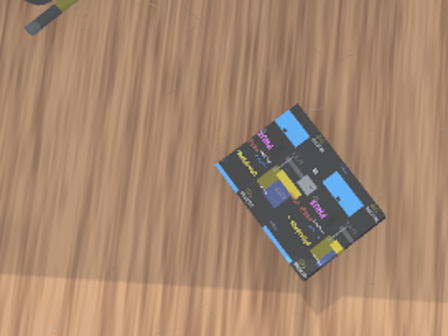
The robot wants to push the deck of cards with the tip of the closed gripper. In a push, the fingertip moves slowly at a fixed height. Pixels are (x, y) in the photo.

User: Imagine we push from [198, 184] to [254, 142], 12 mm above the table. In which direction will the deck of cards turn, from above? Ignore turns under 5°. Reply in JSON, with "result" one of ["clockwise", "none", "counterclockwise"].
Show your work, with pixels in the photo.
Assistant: In the photo, it goes mostly right.
The center of mass is at [301, 192].
The push's line passes above the center of mass.
Pushing right, above the center of mass, turns it clockwise.
Answer: {"result": "clockwise"}
